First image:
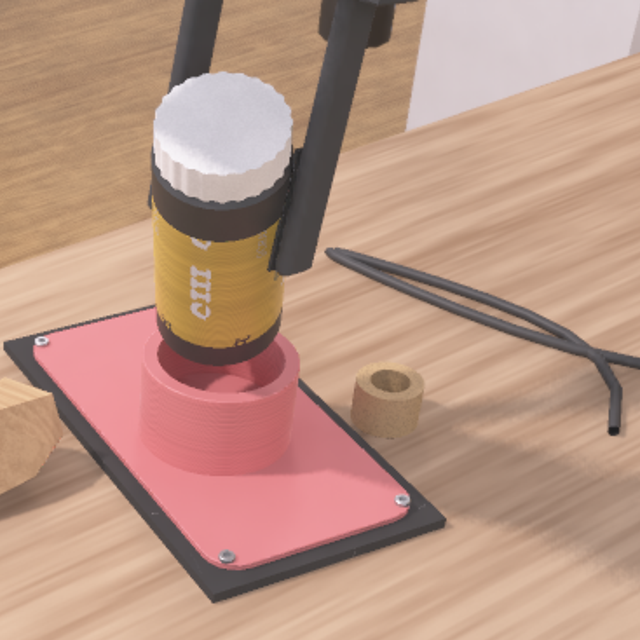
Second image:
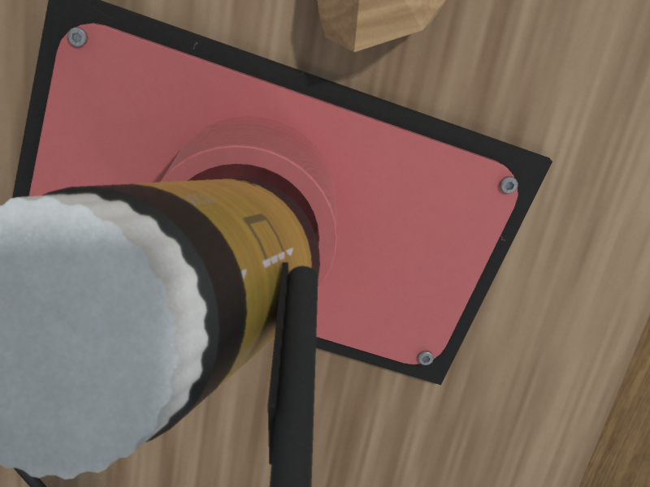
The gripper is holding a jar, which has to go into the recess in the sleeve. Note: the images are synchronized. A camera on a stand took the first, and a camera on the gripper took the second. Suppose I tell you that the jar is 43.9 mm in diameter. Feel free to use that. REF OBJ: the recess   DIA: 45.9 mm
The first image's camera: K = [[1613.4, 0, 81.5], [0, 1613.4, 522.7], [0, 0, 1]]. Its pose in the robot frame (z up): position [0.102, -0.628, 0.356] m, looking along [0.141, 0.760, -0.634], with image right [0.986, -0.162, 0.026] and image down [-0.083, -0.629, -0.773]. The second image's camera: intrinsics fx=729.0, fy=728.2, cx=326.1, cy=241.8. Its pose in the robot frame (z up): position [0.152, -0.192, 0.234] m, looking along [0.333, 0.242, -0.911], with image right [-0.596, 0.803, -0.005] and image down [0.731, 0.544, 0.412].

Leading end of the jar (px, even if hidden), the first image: (218, 318)
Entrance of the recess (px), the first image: (221, 356)
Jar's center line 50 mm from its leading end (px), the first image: (220, 224)
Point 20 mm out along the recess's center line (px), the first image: (225, 308)
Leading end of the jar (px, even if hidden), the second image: (242, 258)
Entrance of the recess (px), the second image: (241, 238)
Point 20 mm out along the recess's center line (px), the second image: (232, 268)
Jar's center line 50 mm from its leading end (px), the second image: (169, 288)
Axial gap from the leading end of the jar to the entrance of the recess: 15 mm
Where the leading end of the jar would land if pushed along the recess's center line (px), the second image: (248, 236)
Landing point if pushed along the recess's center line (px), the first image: (215, 354)

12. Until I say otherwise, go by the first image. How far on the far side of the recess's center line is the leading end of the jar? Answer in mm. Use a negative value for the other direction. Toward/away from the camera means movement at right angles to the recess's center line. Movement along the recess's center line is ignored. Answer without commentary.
1

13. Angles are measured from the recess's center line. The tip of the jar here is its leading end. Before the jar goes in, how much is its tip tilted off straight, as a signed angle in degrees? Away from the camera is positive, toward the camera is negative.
+21°

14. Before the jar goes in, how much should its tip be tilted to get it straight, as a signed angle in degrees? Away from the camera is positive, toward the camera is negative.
-21°

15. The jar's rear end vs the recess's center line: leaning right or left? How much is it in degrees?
Left, 2 degrees

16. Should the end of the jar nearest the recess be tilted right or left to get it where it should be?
left
